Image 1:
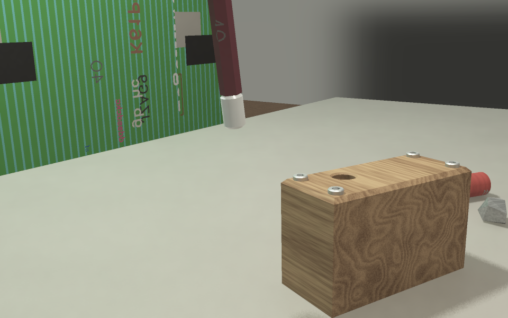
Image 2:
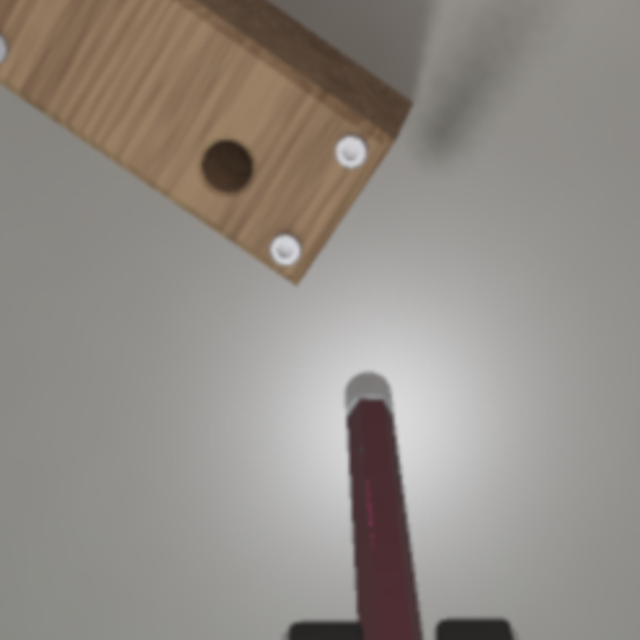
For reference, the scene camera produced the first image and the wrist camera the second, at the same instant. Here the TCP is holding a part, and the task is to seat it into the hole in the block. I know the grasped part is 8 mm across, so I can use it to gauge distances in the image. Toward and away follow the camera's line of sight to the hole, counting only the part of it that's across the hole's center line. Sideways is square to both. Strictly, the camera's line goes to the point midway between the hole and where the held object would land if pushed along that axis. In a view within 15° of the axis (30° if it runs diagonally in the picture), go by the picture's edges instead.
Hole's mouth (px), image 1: (343, 175)
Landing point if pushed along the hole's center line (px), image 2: (380, 352)

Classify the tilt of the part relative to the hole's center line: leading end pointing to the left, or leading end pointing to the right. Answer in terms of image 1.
Right

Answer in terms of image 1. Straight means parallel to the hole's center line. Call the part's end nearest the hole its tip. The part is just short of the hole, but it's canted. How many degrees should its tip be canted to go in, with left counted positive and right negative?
+4°
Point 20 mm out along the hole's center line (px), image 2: (205, 189)
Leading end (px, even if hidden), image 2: (367, 391)

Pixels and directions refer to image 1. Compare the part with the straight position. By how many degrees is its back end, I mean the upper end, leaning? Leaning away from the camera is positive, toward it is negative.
-6°

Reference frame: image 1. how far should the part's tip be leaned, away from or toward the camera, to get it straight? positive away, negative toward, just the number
-6°

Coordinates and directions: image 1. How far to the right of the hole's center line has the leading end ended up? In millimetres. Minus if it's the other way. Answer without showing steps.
-41

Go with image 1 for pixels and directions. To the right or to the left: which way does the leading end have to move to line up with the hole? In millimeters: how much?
Right, 41 mm
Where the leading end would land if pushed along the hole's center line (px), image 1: (237, 186)
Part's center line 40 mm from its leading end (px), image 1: (221, 14)
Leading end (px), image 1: (235, 126)
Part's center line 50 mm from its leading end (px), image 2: (379, 515)
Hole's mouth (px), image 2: (226, 167)

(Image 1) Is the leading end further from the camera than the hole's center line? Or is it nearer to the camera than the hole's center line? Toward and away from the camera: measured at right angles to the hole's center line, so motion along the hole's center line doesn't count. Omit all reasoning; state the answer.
Nearer
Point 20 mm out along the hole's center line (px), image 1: (344, 126)

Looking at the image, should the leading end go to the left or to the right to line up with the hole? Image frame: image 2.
Left
